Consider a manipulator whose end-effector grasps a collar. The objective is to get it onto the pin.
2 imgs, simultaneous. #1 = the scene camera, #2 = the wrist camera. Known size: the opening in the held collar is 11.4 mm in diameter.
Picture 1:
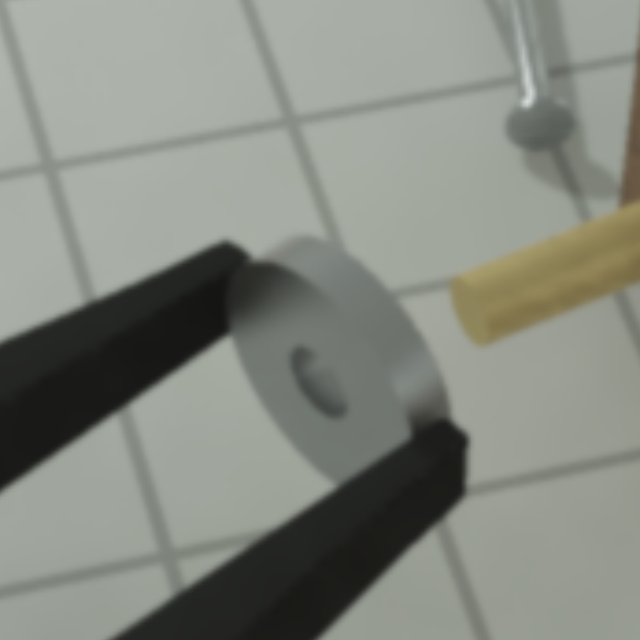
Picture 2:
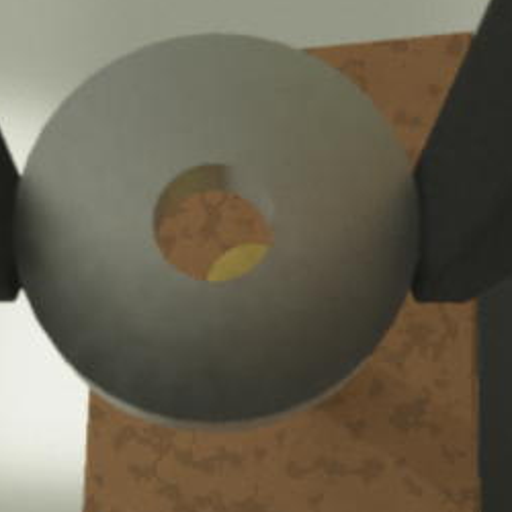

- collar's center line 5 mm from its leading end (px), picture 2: (213, 229)
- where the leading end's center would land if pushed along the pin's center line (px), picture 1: (468, 311)
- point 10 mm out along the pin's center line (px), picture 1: (405, 337)
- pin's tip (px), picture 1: (468, 311)
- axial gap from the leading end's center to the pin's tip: 17.1 mm
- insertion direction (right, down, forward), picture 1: [0.86, -0.37, 0.34]
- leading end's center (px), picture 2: (213, 245)

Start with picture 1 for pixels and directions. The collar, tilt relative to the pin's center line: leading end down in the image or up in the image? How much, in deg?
10.6° up

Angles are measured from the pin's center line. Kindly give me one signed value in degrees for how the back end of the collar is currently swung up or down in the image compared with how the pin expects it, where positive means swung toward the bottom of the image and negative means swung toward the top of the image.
+10.6°
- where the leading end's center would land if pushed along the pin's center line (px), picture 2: (249, 288)

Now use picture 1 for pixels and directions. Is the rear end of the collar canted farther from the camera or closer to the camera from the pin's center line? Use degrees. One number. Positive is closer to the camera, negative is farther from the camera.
8.8

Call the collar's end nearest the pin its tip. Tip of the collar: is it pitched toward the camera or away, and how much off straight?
Away, 8.8°
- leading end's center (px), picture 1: (358, 355)
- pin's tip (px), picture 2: (249, 288)
